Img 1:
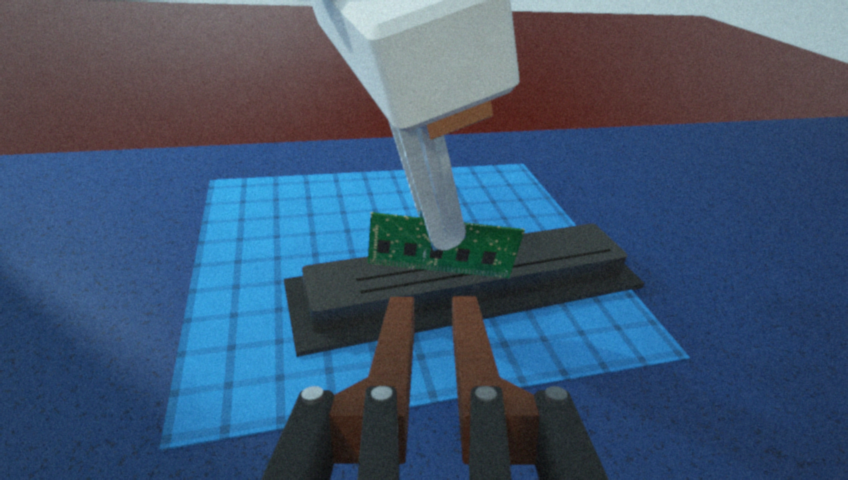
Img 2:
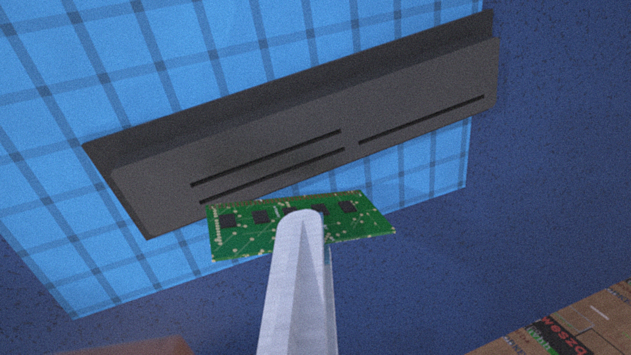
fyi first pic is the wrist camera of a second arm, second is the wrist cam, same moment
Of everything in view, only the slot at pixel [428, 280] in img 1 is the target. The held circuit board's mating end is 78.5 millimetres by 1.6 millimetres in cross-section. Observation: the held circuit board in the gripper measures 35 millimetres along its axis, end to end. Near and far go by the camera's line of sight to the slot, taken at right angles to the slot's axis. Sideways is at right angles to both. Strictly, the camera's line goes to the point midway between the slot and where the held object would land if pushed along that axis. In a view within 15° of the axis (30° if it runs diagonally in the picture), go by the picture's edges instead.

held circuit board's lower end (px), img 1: [438, 270]
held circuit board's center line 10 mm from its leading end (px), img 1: [441, 256]
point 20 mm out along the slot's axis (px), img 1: [431, 253]
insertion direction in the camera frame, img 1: [-0.08, 0.81, 0.59]
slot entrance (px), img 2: [274, 174]
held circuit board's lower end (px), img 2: [289, 197]
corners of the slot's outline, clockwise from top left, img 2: [200, 200], [342, 146], [343, 151], [202, 204]
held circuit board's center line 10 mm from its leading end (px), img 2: [295, 209]
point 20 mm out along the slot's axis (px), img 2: [283, 193]
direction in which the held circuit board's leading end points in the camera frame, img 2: [-0.33, -0.50, 0.80]
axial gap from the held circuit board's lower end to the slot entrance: 13.6 mm
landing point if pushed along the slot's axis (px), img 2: [282, 185]
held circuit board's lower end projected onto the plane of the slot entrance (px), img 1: [436, 288]

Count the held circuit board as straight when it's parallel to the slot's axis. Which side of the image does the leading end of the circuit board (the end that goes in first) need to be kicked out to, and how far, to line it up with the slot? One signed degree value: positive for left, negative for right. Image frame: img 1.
-3°

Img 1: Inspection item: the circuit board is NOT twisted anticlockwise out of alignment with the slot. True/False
True

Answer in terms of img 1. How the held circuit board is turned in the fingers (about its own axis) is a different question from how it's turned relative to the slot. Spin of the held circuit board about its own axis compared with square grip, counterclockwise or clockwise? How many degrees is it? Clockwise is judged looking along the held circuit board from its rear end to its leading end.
clockwise, 20°

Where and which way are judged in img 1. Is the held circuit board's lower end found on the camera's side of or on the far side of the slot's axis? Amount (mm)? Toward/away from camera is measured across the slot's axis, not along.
camera's side, 5.9 mm

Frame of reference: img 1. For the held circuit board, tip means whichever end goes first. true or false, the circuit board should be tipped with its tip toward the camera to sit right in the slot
true

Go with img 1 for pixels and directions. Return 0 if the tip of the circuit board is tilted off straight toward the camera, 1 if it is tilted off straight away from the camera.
1

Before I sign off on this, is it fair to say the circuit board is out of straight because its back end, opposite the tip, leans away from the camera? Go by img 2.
Yes
